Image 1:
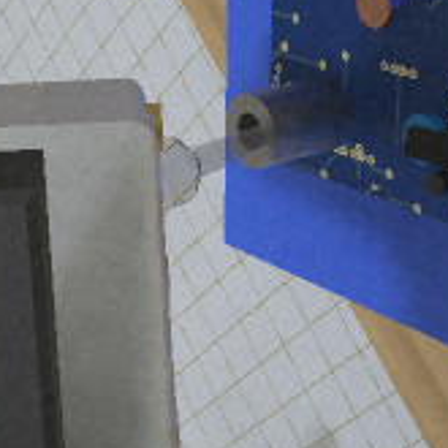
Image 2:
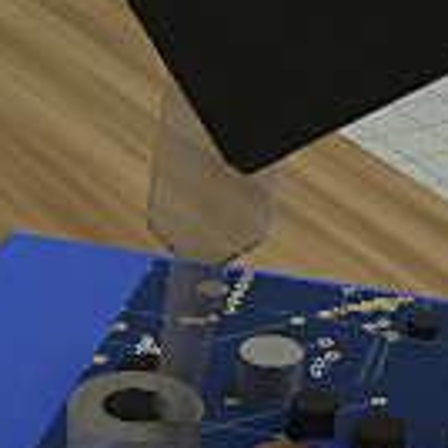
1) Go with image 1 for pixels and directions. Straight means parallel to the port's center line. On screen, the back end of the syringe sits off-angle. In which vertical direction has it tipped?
Down
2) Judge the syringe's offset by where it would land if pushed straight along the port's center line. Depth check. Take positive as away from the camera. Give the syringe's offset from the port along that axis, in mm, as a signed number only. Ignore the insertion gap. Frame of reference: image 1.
-3
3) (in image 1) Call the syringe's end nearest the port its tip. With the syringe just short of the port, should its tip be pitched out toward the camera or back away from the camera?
Out toward the camera
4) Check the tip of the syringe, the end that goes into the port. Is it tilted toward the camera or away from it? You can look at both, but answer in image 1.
Away from it
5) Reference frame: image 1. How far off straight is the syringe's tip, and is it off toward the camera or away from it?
4°, away from the camera
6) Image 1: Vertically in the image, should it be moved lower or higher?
Higher
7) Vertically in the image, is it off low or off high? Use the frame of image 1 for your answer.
Low
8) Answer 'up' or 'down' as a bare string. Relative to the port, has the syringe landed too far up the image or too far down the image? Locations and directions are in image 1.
down
